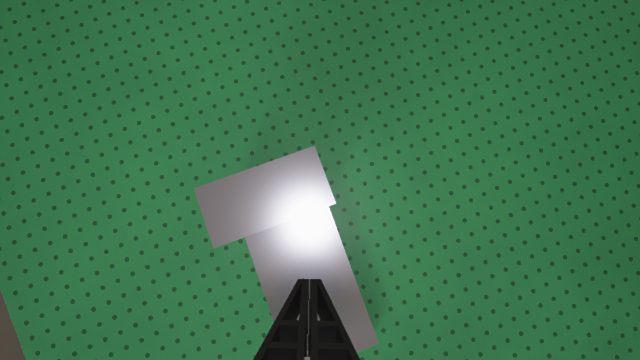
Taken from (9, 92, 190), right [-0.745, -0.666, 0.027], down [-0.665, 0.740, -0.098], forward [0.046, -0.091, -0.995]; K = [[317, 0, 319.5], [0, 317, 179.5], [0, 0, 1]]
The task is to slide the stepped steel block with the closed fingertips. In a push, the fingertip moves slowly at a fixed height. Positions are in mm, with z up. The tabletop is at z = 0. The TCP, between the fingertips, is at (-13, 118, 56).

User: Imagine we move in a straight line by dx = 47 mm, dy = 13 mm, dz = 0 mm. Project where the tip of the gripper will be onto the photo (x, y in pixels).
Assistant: (205, 239)

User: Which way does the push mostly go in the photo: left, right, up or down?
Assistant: left

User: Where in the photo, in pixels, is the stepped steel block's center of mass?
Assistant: (290, 236)

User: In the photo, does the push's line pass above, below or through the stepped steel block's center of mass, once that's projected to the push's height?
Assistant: Below it

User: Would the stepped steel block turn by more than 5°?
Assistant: Yes
